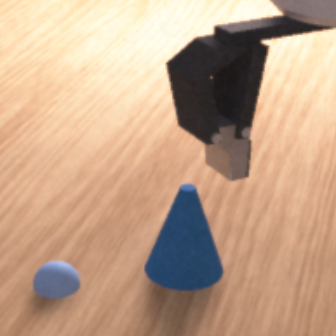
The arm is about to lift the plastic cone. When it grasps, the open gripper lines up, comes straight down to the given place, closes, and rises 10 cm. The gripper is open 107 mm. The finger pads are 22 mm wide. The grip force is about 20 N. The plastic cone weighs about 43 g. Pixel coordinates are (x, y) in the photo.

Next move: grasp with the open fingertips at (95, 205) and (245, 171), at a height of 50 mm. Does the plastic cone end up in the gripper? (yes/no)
no
